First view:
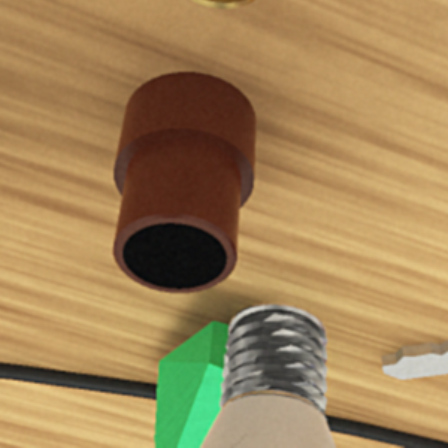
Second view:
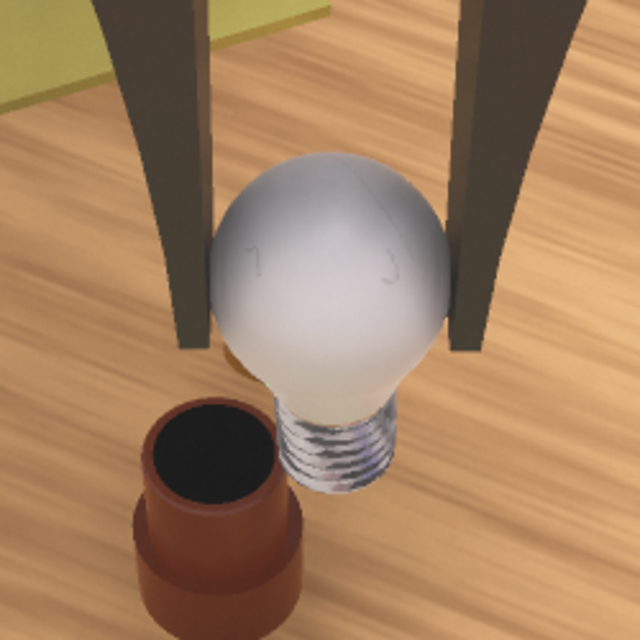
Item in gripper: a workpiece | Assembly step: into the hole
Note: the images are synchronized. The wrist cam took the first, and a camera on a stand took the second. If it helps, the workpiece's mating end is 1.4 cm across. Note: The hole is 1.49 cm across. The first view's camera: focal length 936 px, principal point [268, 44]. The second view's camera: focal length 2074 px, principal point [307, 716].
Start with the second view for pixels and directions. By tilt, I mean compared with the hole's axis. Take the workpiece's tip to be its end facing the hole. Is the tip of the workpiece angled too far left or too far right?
Too far right
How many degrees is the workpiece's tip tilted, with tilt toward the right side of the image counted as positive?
3°
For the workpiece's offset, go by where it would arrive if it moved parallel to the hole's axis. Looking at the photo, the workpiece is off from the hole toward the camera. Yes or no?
Yes
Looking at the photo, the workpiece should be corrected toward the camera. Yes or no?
No
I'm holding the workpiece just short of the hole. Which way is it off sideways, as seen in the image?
Right.
